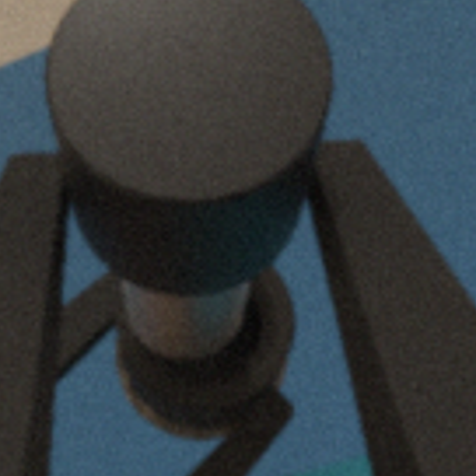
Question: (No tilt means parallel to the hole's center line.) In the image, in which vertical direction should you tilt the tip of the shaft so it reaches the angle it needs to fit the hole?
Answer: Up

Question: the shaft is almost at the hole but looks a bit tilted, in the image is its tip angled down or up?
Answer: its tip is angled down.

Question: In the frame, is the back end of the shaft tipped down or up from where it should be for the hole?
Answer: up

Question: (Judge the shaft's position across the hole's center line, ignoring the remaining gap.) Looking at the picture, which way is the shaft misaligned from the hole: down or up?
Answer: Up

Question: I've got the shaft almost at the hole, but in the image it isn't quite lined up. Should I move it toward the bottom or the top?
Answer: bottom

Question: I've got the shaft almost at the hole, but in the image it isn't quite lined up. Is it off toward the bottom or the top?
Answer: top

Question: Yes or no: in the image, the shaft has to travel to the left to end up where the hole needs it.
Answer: No

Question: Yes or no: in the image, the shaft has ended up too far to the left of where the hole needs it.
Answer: Yes

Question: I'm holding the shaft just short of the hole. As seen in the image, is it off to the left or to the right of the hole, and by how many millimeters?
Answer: To the left, 3 mm
